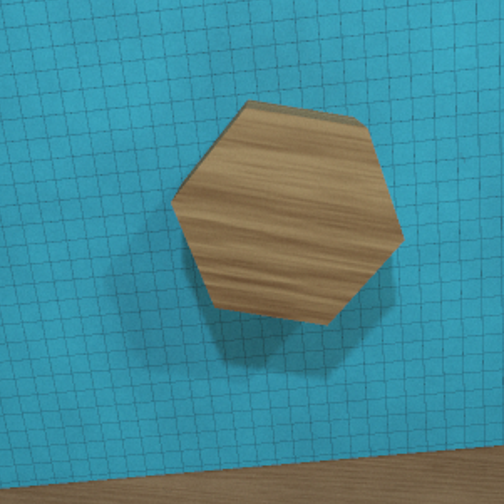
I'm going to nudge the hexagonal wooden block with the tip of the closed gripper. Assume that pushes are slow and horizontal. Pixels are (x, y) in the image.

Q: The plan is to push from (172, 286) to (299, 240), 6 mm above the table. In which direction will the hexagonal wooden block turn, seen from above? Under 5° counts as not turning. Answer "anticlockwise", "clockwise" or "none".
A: anticlockwise
